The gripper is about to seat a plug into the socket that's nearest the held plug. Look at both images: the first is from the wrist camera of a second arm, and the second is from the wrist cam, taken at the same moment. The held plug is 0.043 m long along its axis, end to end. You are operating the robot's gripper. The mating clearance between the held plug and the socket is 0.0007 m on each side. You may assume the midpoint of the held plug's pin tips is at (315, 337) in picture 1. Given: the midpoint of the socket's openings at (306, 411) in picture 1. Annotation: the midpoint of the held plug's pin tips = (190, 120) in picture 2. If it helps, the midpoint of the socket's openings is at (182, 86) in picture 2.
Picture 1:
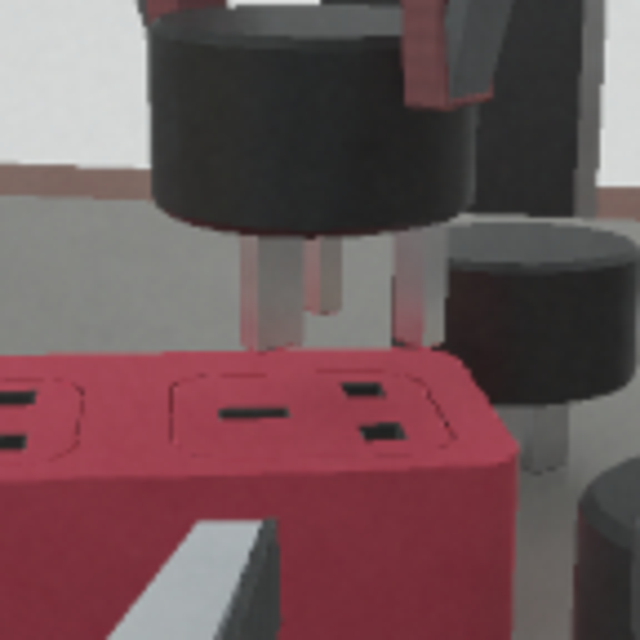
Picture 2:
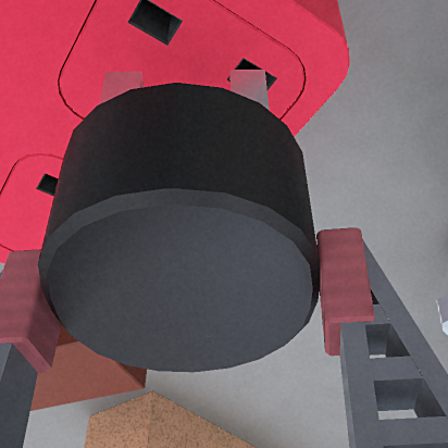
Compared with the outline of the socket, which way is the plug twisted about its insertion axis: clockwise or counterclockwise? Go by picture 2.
It's twisted counterclockwise.
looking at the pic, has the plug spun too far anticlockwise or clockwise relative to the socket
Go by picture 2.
anticlockwise
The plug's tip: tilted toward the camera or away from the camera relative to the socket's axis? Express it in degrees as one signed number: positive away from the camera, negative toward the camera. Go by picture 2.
-1
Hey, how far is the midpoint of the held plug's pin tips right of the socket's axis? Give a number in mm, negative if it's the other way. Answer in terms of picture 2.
+2
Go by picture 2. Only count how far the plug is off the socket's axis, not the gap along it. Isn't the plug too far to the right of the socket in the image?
Yes
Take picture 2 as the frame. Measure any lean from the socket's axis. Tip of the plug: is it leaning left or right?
Left.
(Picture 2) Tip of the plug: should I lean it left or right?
Right.
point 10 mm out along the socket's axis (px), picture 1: (305, 343)
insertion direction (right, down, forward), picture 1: [-0.02, 0.94, 0.34]
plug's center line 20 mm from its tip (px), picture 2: (188, 193)
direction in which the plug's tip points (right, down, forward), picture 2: [-0.06, -0.76, 0.64]
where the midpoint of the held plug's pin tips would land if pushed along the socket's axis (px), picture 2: (194, 87)
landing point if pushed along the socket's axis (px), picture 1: (315, 415)
